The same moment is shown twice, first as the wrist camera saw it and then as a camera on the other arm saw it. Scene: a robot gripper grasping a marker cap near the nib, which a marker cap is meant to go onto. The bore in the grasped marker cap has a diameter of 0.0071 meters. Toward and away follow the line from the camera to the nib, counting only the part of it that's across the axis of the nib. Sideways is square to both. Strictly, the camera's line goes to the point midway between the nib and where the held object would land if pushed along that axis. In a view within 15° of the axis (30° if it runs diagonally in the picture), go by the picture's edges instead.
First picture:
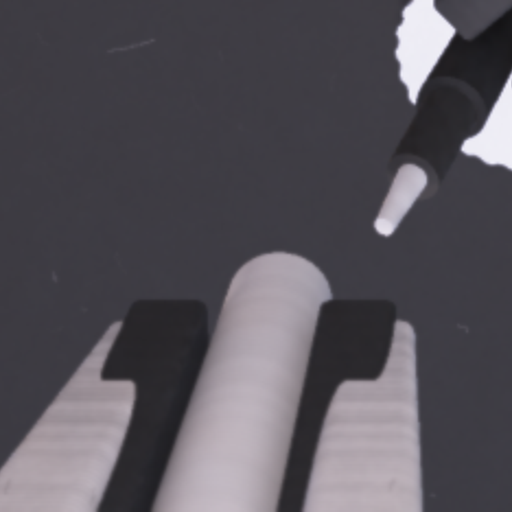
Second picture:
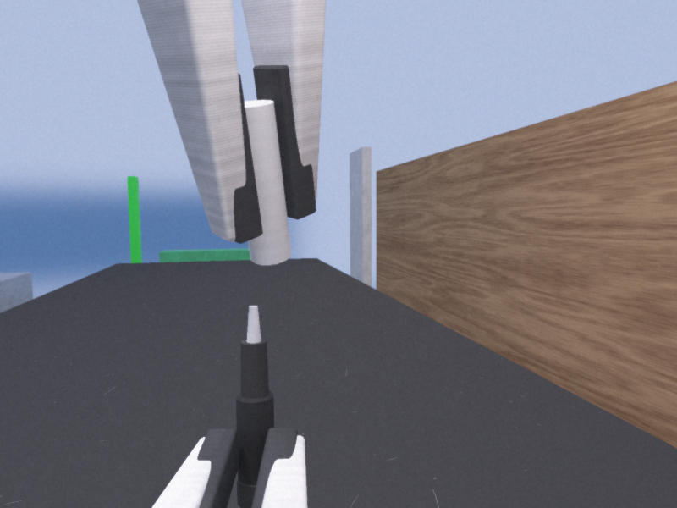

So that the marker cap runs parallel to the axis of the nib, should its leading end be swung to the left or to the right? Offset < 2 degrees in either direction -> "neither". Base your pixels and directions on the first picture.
right
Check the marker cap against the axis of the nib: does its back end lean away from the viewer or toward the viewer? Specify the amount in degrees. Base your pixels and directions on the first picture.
toward, 19 degrees
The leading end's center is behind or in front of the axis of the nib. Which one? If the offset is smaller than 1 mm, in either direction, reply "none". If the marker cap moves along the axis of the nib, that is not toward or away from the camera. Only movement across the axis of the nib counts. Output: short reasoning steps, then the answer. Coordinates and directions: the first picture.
The first picture: leading end at [280, 298], nib at [384, 226]
The second picture: leading end at [271, 256], nib at [253, 306]
Let g be the gap along the axis, d the offset away from the first picture's camera, and s the offset to the right in the first picture
s ≈ -5.1 mm
In the first picture it looks 10.6 mm out along the axis: 0.71 g + 0.7 d + 0.02 s = 10.6
In the second picture it looks 11.7 mm out along the axis: 0.99 g + 0.17 d - 0.03 s = 11.7
Solving: g = 10.9 mm, d = 4.2 mm
Answer: behind
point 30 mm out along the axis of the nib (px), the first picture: [248, 465]
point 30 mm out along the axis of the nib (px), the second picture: [250, 176]
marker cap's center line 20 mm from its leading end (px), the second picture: [260, 176]
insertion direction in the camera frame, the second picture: [0.01, 1.00, 0.07]
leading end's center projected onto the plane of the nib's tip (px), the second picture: [272, 302]
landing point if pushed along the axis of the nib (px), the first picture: [327, 223]
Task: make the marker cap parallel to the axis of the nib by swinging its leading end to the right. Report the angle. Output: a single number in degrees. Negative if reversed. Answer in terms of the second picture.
-7
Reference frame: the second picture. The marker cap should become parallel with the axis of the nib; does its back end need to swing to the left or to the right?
right
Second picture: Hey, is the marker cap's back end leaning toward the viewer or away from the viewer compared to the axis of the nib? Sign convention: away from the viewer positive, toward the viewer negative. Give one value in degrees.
-21
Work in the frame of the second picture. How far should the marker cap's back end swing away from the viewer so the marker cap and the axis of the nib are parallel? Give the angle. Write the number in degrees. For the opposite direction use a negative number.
+21
